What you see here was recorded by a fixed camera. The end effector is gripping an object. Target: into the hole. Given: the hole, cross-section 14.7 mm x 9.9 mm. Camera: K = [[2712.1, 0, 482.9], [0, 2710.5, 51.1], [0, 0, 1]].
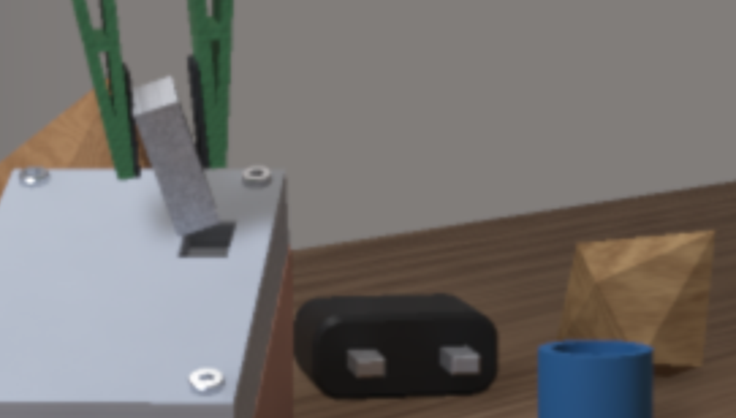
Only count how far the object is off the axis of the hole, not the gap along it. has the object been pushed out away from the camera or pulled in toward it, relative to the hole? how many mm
pushed out away from the camera, 2.6 mm

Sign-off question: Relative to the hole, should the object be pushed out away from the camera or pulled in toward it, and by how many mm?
In toward the camera, 2.6 mm

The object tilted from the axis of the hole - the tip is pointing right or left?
right

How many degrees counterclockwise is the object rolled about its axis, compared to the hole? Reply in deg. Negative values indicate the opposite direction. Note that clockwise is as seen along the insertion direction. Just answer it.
14

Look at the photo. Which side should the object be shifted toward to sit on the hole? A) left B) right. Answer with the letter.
B

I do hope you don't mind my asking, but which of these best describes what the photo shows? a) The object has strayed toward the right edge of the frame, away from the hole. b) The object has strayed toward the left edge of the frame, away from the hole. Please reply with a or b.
b
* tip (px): (195, 216)
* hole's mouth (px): (207, 239)
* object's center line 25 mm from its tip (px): (157, 110)
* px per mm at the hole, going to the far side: 2.3
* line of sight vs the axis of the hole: 61 degrees
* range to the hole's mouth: 56.0 cm
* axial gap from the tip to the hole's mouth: 4.2 mm
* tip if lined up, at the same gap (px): (206, 221)
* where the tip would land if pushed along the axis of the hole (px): (196, 234)
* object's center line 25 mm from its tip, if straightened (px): (187, 106)
